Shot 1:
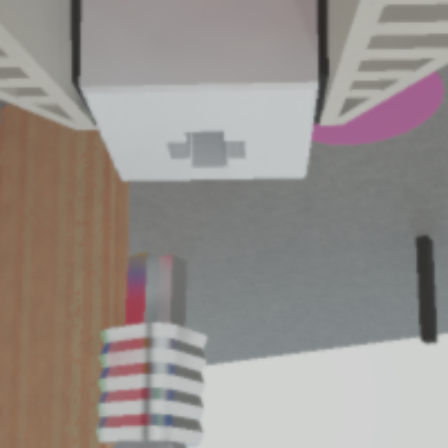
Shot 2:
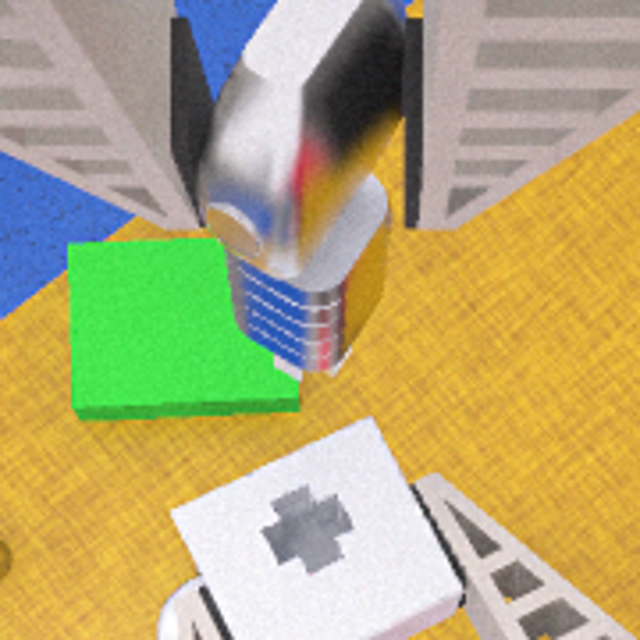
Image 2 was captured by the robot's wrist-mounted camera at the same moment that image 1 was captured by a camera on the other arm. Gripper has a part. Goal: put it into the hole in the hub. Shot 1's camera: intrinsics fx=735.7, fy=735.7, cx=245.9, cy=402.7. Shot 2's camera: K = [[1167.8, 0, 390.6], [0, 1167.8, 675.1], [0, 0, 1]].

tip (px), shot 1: [157, 261]
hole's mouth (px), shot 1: [206, 150]
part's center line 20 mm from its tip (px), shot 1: [153, 351]
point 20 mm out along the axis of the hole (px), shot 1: [207, 252]
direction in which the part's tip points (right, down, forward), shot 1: [0.02, -0.99, 0.15]
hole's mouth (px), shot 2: [308, 529]
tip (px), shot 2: [309, 344]
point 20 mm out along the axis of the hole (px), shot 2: [302, 494]
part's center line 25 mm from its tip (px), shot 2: [308, 271]
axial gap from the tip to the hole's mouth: 13.9 mm
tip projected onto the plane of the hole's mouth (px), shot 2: [312, 378]
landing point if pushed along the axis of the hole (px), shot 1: [157, 201]

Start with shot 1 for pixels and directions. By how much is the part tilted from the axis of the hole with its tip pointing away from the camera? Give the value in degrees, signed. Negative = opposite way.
1

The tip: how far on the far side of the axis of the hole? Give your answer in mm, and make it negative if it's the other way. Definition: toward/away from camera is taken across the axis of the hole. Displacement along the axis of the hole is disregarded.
25.0

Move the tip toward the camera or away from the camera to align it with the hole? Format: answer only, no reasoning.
toward

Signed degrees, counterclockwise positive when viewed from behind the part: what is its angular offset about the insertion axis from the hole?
+31

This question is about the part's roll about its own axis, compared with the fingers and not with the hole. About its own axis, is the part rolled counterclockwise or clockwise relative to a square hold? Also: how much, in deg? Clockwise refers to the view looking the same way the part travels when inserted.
31° clockwise

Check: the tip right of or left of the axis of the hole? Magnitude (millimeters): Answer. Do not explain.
10.0 mm left

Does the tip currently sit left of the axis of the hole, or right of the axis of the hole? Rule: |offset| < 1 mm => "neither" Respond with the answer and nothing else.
left

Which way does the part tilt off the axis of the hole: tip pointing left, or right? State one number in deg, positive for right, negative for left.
2

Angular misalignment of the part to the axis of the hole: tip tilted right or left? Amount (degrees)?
2° right

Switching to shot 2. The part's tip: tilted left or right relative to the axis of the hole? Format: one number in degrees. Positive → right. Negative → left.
-2
